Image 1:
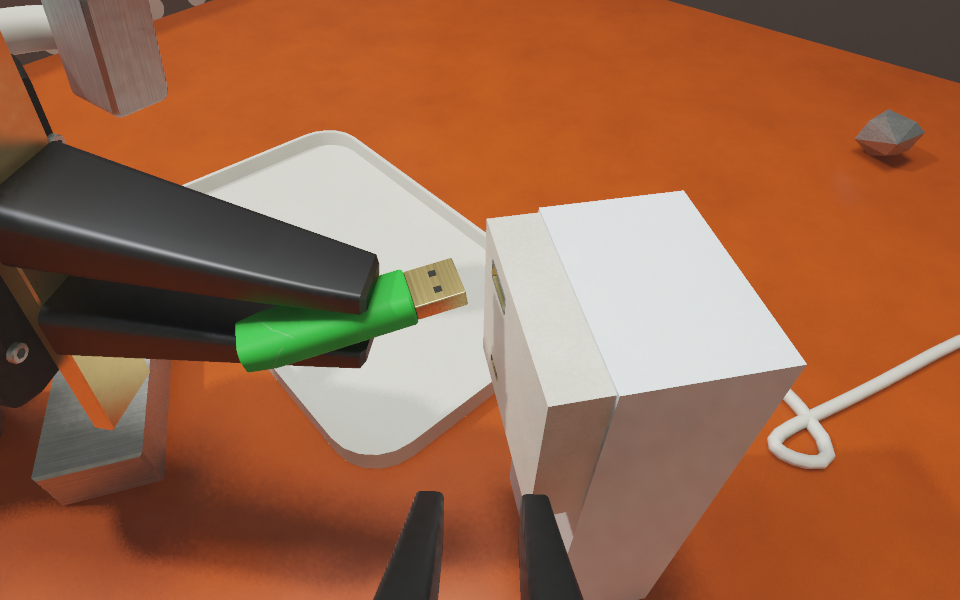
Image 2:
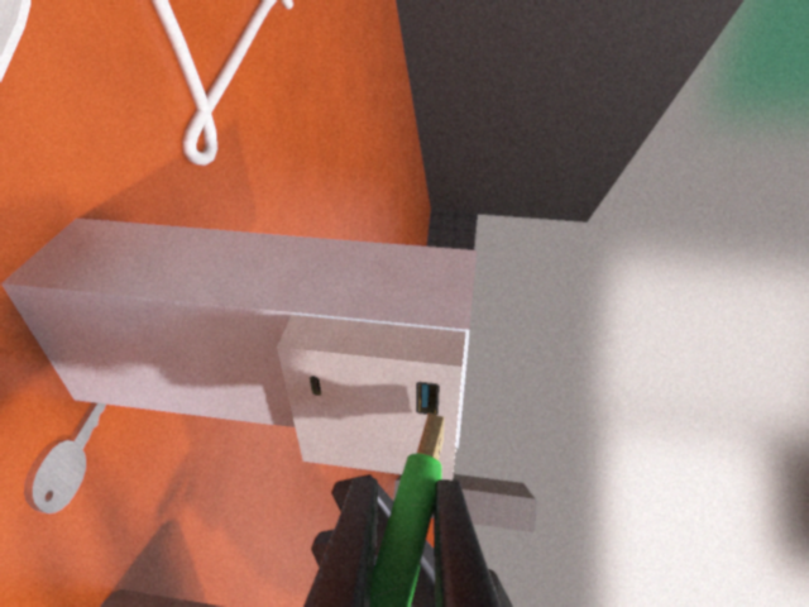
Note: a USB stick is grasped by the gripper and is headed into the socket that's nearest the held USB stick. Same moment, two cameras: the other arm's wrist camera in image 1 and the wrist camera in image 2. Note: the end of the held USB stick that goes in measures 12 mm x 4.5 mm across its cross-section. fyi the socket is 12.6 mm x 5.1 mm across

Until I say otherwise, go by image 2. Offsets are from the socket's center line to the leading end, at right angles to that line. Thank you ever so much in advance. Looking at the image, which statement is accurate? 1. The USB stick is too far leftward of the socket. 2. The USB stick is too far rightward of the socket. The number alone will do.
2

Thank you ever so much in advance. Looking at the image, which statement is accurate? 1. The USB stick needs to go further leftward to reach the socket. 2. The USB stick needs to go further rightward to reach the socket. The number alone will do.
1

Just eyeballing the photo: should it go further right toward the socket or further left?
It should go further left.

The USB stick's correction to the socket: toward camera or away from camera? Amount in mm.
Away from camera, 0.7 mm.

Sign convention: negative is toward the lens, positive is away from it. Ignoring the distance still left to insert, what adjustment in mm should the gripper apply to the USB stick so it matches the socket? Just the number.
0.7

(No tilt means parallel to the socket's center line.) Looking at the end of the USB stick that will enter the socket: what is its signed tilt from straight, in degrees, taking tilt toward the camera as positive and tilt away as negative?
7°

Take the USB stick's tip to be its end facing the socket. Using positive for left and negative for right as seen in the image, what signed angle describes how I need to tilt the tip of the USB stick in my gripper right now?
7°
